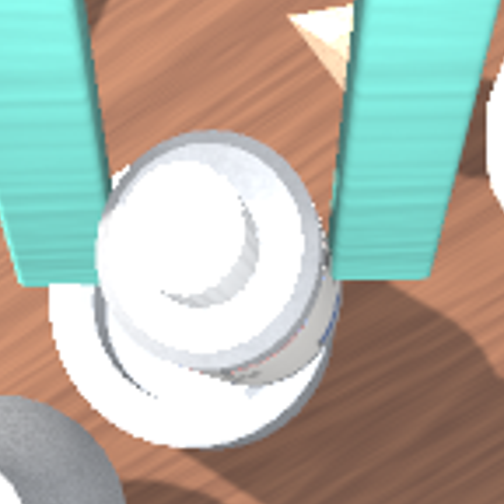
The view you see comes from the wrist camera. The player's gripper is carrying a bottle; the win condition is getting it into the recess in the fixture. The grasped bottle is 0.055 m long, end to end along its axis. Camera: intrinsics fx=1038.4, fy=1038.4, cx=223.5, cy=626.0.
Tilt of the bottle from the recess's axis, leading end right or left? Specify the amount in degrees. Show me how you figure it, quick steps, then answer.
Leading end at [254, 298]
50 mm back along its center line: [190, 237]
If it were straight, that would be at [220, 230]
The difference has a component of 30.5 px left
At about 8.68 px/mm, that's 30.5 / 8.68 = 3.5 mm
Its back end leans asin(3.5 / 50) = 4° that way, so its leading end points right
=> right, 4°

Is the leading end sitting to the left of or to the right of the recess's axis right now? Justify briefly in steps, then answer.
Leading end at [254, 298], recess at [189, 301]
Gap along the axis ≈ 3.0 mm
Pushed straight in, it lands at [256, 301]
Its miss has a component of 66.3 px right
Scale that way ≈ 6.04 px/mm
Offset = 66.3 / 6.04 = 11.0 mm
=> right

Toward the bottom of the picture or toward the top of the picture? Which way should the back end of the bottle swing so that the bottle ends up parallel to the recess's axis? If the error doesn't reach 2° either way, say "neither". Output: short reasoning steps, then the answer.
Leading end at [254, 298]
50 mm back along its center line: [190, 237]
If it were straight, that would be at [220, 230]
The difference has a component of 5.4 px toward the bottom of the picture
At about 9.16 px/mm, that's 5.4 / 9.16 = 0.6 mm
Its back end leans asin(0.6 / 50) = 1° that way, so its leading end points toward the top of the picture
=> neither

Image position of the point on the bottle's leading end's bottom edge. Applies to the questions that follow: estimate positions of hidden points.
[254, 375]

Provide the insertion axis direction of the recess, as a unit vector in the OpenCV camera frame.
[0.11, -0.16, 0.98]

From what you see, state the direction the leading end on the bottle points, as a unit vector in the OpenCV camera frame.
[0.18, -0.17, 0.97]

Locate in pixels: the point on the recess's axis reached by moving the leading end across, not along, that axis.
[187, 298]

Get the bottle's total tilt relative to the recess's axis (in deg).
4°
